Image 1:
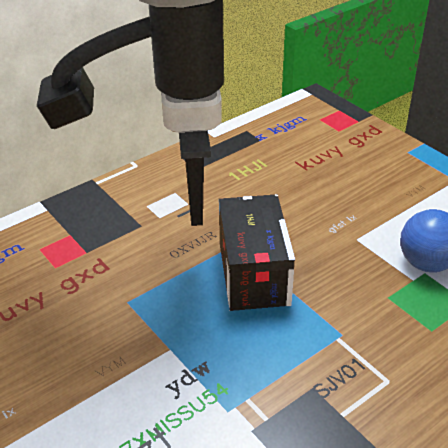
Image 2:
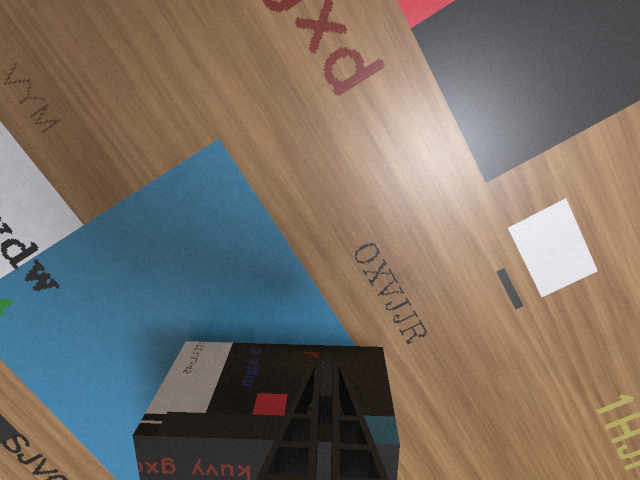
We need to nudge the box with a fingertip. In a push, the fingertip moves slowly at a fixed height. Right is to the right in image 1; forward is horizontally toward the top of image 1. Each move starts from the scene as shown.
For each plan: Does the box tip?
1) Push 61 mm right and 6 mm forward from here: No.
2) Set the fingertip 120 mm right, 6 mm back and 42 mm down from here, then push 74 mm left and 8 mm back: No.
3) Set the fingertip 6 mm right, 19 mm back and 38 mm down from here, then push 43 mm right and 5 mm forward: No.
